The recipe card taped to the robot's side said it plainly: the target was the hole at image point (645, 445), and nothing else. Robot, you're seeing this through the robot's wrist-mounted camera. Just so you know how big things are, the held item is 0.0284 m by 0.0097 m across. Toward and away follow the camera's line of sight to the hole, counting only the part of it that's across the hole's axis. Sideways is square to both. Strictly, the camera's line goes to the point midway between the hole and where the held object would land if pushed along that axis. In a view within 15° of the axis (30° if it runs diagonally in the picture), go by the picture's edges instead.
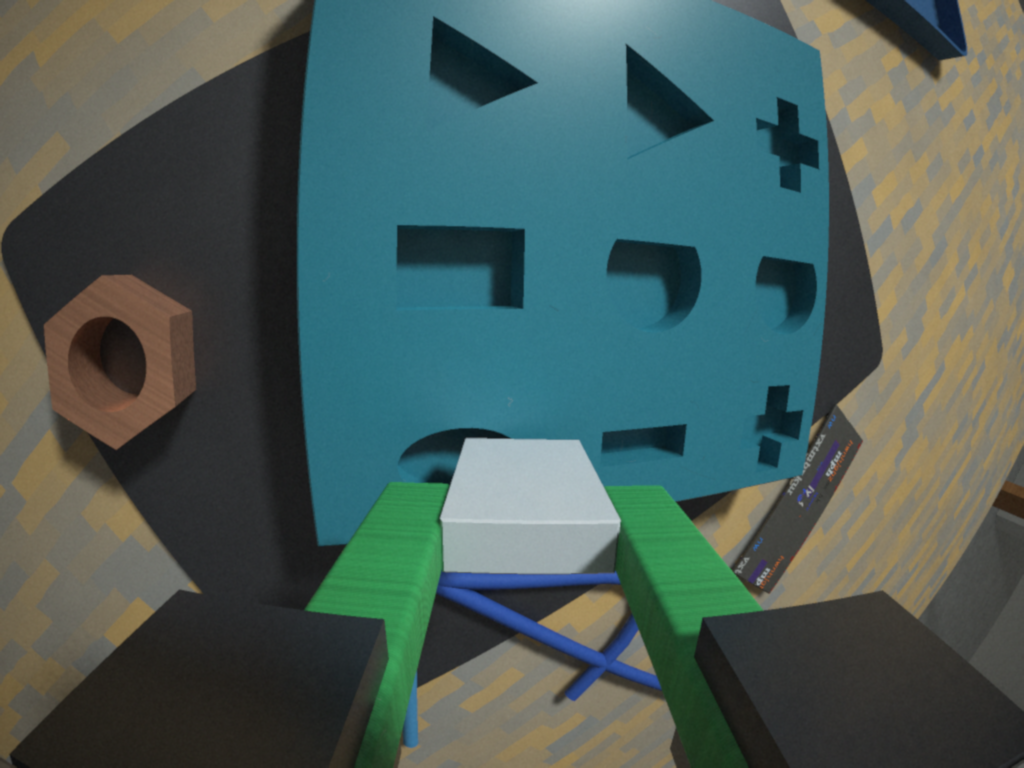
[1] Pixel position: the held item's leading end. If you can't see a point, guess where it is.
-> (522, 457)
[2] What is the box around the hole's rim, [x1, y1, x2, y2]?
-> [599, 423, 686, 467]
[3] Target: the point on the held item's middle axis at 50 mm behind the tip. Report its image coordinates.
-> (529, 544)
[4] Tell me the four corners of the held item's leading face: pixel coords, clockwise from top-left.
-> (467, 439), (576, 441), (575, 474), (467, 473)
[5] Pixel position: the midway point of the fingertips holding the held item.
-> (526, 507)
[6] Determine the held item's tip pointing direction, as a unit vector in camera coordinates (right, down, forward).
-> [0.00, -0.16, 0.99]
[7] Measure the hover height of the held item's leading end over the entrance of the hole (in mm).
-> 5 mm
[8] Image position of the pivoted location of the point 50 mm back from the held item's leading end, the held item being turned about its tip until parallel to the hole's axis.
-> (616, 553)
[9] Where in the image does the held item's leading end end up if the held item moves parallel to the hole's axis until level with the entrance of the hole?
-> (516, 451)
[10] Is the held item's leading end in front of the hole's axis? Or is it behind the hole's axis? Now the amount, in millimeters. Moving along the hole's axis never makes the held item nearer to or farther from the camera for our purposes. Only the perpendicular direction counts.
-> In front, 33 mm
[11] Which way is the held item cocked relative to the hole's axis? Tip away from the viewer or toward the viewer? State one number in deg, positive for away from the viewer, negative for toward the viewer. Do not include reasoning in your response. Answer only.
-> 16
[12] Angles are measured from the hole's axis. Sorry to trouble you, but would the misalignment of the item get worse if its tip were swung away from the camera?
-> Yes
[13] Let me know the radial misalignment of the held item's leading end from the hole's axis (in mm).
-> 40 mm
